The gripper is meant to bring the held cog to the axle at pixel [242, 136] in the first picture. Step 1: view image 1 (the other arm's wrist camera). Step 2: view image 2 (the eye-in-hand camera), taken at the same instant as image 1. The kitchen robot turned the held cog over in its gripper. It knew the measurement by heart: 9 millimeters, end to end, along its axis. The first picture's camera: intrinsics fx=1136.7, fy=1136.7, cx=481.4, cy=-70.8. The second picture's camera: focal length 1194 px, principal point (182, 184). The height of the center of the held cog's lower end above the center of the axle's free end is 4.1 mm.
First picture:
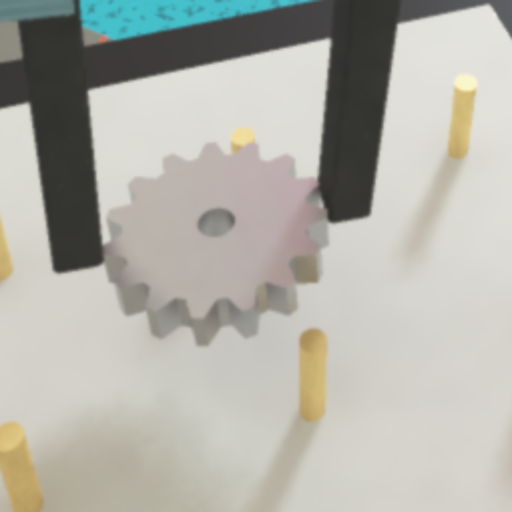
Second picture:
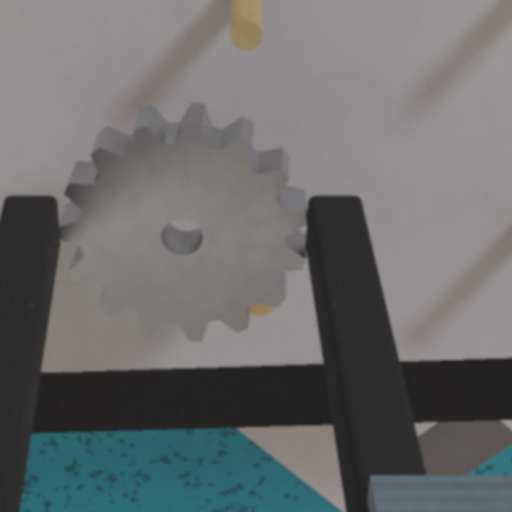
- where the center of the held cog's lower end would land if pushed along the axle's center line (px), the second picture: (187, 202)
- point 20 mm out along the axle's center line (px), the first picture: (239, 76)
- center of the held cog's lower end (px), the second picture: (186, 213)
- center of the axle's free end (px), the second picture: (246, 35)
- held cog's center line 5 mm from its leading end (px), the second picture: (183, 226)
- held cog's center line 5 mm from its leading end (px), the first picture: (218, 235)
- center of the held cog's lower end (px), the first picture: (220, 250)
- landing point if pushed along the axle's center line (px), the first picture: (221, 262)
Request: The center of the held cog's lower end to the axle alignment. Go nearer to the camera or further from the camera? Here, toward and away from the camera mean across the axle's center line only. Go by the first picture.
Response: further
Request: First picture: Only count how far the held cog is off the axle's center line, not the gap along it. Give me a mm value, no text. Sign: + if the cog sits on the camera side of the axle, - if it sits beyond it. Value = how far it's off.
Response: 35.2
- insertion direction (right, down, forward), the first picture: [-0.09, 0.79, 0.60]
